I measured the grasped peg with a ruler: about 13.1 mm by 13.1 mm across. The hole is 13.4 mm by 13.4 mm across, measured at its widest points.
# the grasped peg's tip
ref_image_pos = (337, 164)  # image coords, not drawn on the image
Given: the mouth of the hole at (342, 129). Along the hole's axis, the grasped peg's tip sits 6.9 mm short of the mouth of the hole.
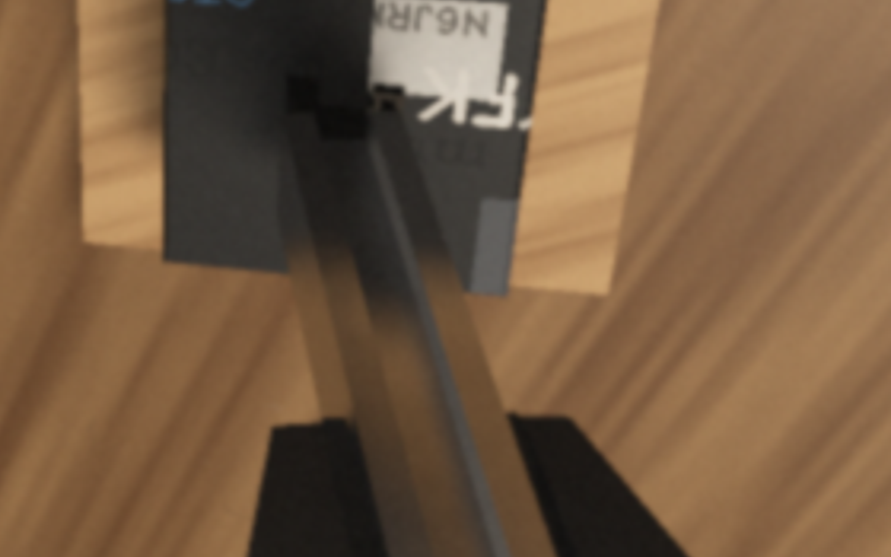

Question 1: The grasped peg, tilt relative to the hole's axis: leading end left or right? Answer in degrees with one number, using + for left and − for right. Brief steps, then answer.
Leading end at (337, 164)
50 mm back along its center line: (416, 444)
If it were straight, that would be at (289, 473)
The difference has a component of 120.2 px right
At about 11.1 px/mm, that's 120.2 / 11.1 = 10.8 mm
Its back end leans asin(10.8 / 50) = 12° that way, so its leading end points left
So: +12
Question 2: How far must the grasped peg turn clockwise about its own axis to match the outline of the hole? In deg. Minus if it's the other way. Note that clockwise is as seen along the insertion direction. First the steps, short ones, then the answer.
Across its leading end, its midline runs from (278, 165) to (396, 162)
Matched to the hole, that would run from (278, 165) to (396, 162)
So it's rolled about 0°
So: 0
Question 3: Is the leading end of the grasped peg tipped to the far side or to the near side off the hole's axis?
Far side
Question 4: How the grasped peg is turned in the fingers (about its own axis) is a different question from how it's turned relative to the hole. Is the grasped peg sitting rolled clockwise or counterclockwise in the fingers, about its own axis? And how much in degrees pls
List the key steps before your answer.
Across its leading end, its midline runs from (278, 165) to (396, 162)
Square in the fingers, that would run from (278, 165) to (396, 162)
So it's rolled about 0°
So: 0°
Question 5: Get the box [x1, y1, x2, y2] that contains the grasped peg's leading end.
[276, 111, 400, 215]
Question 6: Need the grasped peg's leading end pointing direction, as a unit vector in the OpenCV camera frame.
[-0.05, -0.53, 0.85]
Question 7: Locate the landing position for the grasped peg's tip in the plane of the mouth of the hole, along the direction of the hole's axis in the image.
(343, 129)
